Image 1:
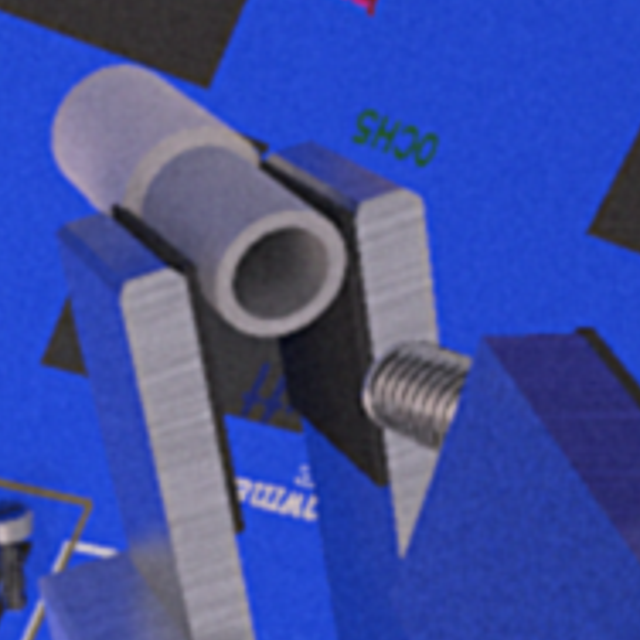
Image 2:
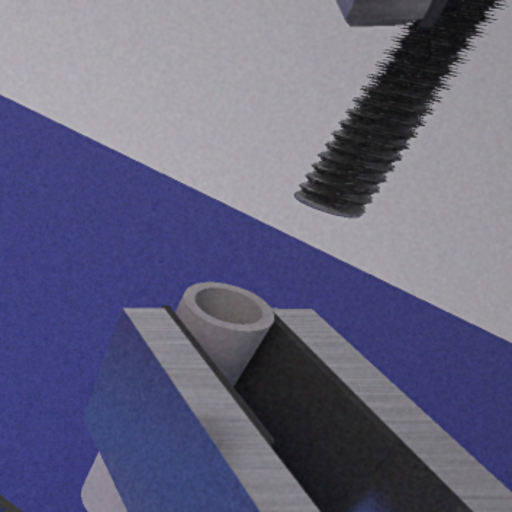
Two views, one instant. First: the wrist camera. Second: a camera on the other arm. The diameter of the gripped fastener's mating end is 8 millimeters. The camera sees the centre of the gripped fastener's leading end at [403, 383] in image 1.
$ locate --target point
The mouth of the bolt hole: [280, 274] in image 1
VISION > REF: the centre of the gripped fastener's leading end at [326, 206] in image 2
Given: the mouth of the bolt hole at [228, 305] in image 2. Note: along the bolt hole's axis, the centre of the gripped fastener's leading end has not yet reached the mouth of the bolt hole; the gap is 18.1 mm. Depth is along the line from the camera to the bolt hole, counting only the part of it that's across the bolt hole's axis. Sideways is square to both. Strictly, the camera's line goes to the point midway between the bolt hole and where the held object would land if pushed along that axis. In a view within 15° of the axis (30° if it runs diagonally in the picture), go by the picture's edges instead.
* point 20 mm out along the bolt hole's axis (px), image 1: [381, 362]
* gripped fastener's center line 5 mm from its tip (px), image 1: [441, 400]
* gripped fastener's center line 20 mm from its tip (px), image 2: [443, 26]
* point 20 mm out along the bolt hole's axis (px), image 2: [298, 177]
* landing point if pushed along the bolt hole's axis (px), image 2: [257, 321]
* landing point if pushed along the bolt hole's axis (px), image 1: [310, 302]
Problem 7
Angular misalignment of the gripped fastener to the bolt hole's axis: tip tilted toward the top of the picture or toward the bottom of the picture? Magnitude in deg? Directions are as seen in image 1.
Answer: down, 11°
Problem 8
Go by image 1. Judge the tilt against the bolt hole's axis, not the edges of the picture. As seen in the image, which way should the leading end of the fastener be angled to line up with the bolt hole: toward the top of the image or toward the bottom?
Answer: top
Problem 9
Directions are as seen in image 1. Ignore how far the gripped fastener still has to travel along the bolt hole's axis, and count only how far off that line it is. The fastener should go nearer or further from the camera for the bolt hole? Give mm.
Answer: Nearer, 4.6 mm.
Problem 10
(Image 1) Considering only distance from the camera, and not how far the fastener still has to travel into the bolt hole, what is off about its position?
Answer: It is too far from the camera
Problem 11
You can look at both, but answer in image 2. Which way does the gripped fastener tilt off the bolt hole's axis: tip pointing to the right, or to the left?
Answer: left
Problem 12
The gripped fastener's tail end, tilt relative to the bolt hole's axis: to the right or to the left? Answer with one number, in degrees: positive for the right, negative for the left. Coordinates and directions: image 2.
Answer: +3
